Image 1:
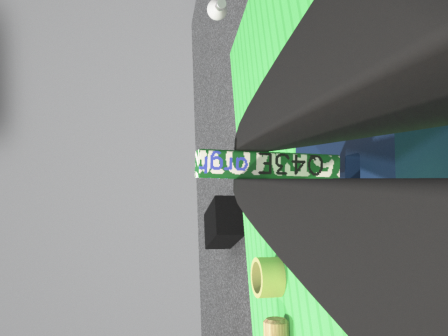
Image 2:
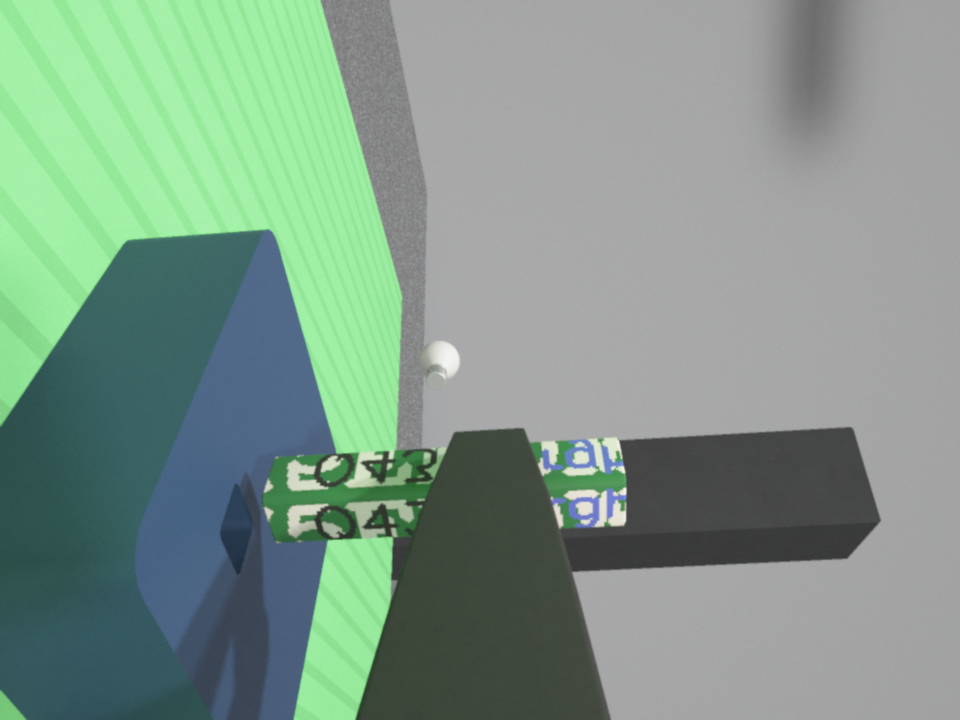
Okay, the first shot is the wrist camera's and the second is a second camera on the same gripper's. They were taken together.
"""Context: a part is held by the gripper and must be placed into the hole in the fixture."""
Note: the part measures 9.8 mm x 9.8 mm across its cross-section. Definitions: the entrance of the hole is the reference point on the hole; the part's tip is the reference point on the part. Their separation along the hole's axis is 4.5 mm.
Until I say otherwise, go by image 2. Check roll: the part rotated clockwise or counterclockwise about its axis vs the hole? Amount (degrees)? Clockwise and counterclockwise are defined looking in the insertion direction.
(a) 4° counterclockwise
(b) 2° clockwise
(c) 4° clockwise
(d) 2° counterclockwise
c
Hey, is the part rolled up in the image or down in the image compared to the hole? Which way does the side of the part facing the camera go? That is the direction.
Up
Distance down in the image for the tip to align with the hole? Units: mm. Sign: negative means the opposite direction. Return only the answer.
+3.9
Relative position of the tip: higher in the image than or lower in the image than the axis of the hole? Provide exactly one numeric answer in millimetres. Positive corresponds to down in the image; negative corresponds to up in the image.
-3.9
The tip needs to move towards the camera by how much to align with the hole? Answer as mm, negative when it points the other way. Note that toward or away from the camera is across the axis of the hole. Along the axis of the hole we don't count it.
+3.6
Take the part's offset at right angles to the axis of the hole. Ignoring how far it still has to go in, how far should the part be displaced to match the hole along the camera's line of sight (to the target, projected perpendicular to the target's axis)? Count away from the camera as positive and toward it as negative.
-3.6 mm
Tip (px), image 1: [333, 168]
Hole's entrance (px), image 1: [352, 167]
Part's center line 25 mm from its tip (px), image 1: [270, 166]
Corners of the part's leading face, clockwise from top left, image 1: [327, 156], [340, 154], [340, 181], [327, 181]
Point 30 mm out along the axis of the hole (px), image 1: [274, 165]
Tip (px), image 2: [275, 499]
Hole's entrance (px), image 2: [237, 528]
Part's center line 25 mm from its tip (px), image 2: [440, 490]
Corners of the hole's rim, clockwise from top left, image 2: [236, 479], [254, 524], [238, 578], [218, 534]
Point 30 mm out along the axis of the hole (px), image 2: [441, 518]
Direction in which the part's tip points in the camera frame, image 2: [-1.00, 0.06, 0.06]
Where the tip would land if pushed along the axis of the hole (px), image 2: [246, 501]
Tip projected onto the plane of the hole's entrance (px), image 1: [344, 168]
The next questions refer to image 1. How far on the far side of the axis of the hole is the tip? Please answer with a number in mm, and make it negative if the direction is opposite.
+5.3
